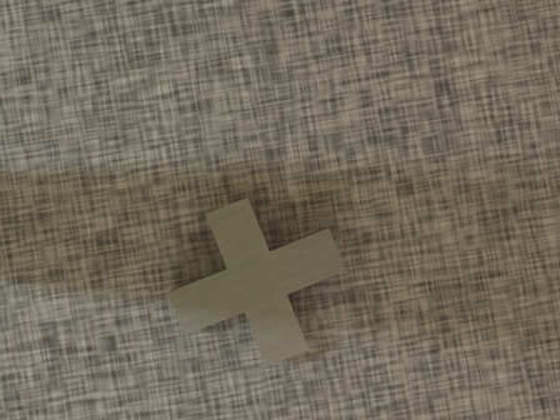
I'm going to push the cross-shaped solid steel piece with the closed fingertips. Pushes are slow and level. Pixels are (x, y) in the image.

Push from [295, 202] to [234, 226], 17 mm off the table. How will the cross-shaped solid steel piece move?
It slides, and turns counterclockwise by about 20° (seen from above).

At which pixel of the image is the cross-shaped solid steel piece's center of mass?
[256, 280]

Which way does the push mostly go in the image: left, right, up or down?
left
